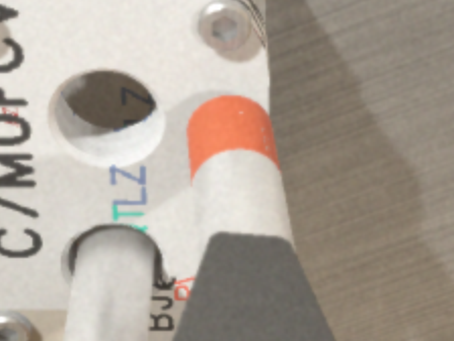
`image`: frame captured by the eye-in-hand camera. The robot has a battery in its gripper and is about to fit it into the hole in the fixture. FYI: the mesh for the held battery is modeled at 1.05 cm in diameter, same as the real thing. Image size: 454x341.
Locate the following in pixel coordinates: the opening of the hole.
(106, 119)
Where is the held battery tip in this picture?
(228, 128)
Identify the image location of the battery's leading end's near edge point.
(232, 94)
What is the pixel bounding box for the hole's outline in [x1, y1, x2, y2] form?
[54, 74, 158, 161]
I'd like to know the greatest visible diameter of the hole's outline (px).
104
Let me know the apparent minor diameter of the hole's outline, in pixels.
87
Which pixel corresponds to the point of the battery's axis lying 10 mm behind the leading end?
(235, 177)
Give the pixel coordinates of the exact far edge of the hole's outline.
(104, 161)
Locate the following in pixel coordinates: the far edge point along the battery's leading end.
(225, 161)
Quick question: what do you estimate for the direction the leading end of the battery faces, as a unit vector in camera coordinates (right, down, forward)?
[-0.11, -0.59, 0.80]
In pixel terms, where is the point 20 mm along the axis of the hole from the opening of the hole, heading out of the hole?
(91, 214)
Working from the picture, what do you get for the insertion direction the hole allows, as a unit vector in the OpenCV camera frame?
[-0.03, -0.56, 0.83]
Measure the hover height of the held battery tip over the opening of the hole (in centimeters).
0.26
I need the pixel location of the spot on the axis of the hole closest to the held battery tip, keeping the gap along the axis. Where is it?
(104, 130)
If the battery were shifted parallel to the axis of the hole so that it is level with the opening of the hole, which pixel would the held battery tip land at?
(228, 117)
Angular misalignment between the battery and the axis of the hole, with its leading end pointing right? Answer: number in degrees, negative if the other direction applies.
-4.9
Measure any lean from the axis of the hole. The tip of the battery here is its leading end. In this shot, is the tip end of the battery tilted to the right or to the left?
It's tilted to the left.
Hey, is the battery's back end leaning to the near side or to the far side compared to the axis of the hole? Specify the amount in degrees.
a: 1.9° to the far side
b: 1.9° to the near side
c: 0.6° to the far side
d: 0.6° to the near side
a
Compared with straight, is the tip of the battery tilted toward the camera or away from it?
The tip is tilted 1.9° toward the camera.
